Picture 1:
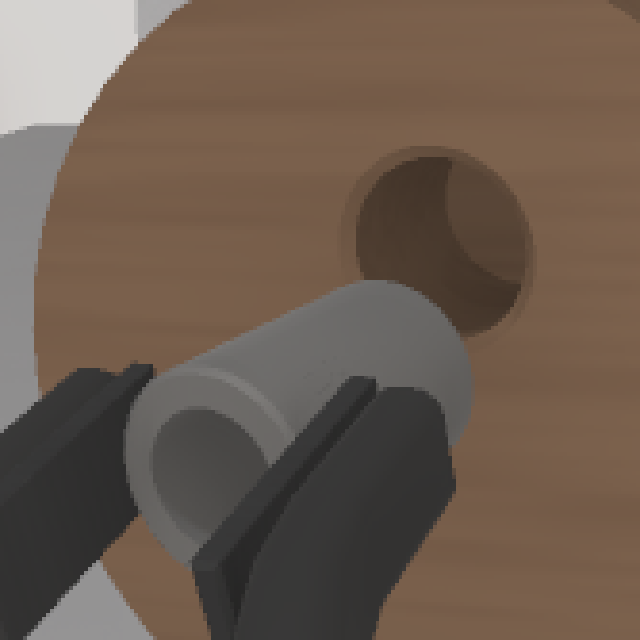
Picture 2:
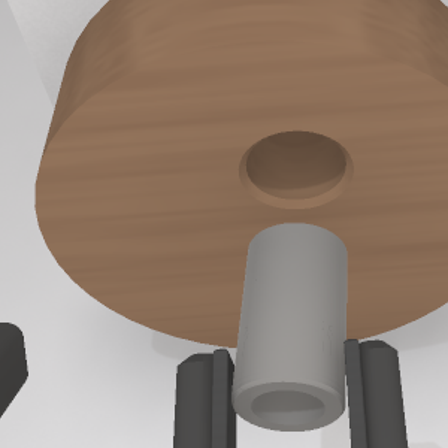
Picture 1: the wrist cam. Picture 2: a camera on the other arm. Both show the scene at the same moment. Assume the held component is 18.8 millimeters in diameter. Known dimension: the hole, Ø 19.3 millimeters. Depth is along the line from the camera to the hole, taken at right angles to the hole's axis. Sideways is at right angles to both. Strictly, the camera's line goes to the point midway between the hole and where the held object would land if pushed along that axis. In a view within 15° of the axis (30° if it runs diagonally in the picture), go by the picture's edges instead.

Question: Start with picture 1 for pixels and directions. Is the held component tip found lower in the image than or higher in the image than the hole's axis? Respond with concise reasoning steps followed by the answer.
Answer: Leading end at [386, 375], hole at [434, 252]
Gap along the axis ≈ 12.5 mm
Pushed straight in, it lands at [433, 341]
Its miss has a component of 74.2 px down in the image
Scale that way ≈ 9.78 px/mm
Offset = 74.2 / 9.78 = 7.6 mm
So: Lower

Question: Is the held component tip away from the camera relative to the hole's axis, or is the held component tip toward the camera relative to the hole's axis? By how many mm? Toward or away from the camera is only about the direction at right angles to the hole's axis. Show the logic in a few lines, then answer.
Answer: Picture 1: leading end at [386, 375], hole at [434, 252]
Picture 2: leading end at [297, 254], hole at [296, 172]
Let g be the gap along the axis, d the offset away from picture 1's camera, and s the offset downward in picture 1
s ≈ 7.6 mm
In picture 1 it looks 10.0 mm out along the axis: 0.43 g + 0.9 d - 0.05 s = 10.0
In picture 2 it looks 15.6 mm out along the axis: 0.73 g + 0.39 d + 0.56 s = 15.6
Solving: g = 12.6 mm, d = 5.5 mm
So: Away, 5.5 mm

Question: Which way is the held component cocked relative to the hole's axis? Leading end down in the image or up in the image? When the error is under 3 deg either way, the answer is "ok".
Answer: ok

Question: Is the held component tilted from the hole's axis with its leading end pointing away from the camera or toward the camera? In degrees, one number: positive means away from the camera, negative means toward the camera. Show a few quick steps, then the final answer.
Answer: Leading end at [386, 375]
30 mm back along its center line: [221, 476]
If it were straight, that would be at [243, 479]
The difference has a component of 17.5 px away from the camera
At about 9.72 px/mm, that's 17.5 / 9.72 = 1.8 mm
Its back end leans asin(1.8 / 30) = 3° that way, so its leading end points toward the camera
So: -3
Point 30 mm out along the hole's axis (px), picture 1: [306, 326]
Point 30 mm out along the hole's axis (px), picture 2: [300, 304]
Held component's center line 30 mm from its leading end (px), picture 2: [288, 400]
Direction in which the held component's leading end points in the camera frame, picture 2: [0.02, -0.74, 0.67]
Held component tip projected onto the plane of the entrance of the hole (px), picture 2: [296, 204]
